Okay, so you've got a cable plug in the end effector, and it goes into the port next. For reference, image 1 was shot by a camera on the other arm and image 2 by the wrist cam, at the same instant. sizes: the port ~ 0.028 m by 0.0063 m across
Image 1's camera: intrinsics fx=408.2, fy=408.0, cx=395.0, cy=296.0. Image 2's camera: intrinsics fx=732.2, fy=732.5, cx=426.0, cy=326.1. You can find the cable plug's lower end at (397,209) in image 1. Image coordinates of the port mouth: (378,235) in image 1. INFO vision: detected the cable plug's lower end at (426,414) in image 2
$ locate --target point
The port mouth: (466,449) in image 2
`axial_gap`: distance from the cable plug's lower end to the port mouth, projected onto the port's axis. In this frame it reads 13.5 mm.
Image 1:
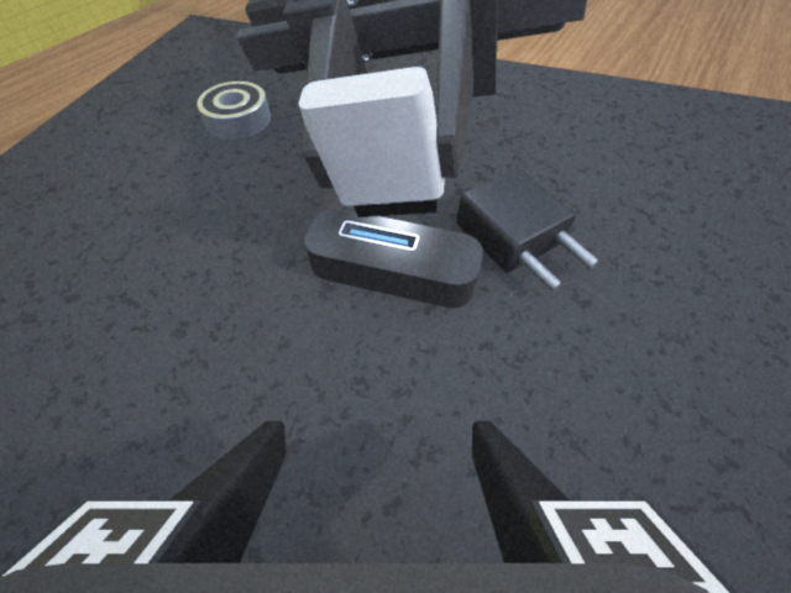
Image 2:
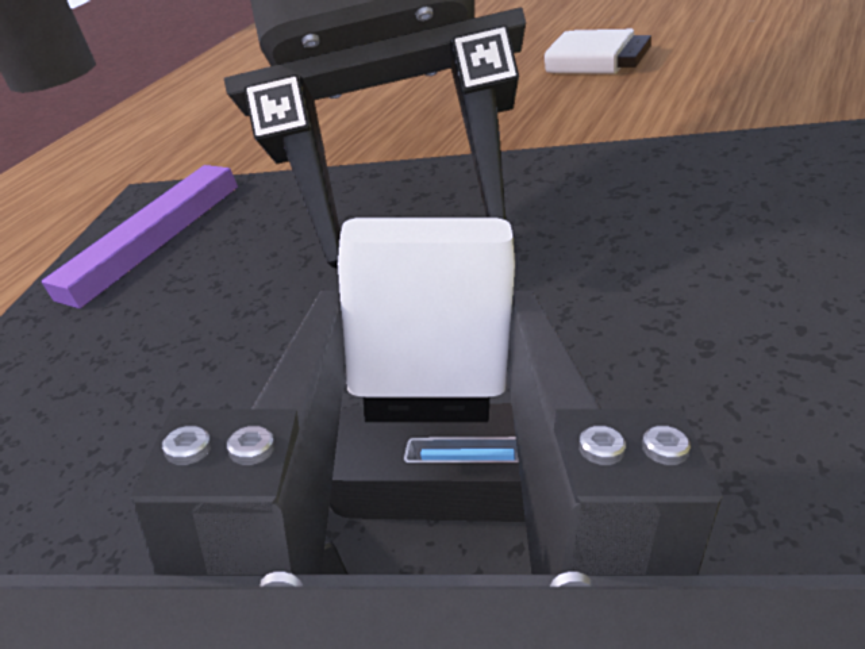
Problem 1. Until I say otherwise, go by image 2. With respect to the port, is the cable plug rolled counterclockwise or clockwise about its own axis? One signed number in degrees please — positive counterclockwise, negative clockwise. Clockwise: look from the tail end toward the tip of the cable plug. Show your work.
Across its tip, its midline runs from (364,414) to (488,414)
Matched to the port, that would run from (366,408) to (487,421)
So it's rolled about 10° counterclockwise
Answer: 10

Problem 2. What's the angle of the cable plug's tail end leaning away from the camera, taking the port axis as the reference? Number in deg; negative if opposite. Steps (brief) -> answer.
If it were straight, the cable plug would be seen about 45° from end-on
It's seen about 50° from end-on
Its tail end leans 50 - 45 = 5° away from the camera, so its tip points towards the camera
Answer: 5

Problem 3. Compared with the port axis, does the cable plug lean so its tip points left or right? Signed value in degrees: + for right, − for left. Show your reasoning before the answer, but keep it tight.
Tip at (426,414)
30 mm back along its center line: (426,299)
If it were straight, that would be at (398,310)
The difference has a component of 30.3 px right
At about 4.99 px/mm, that's 30.3 / 4.99 = 6.1 mm
Its tail end leans asin(6.1 / 30) = 12° that way, so its tip points left
Answer: -12

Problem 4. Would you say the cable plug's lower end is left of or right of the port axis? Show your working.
Tip at (426,414), port at (466,449)
Gap along the axis ≈ 13.5 mm
Pushed straight in, it lands at (437,454)
Its miss has a component of 29.0 px left
Scale that way ≈ 4.25 px/mm
Offset = 29.0 / 4.25 = 6.8 mm
Answer: Left

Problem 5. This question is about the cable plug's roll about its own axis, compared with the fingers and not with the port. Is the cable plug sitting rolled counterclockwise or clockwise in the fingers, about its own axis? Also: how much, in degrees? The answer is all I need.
0 degrees
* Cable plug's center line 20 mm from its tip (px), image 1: (384,165)
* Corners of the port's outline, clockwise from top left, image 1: (345,222), (417,236), (413,248), (340,233)
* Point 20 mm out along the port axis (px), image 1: (376,193)
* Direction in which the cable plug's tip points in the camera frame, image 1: [0.20, 0.48, 0.85]
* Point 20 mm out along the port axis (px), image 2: (451,389)
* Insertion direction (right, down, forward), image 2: [0.19, 0.76, 0.62]
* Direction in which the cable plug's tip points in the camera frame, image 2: [0.00, 0.84, 0.54]
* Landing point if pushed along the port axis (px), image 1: (397,236)
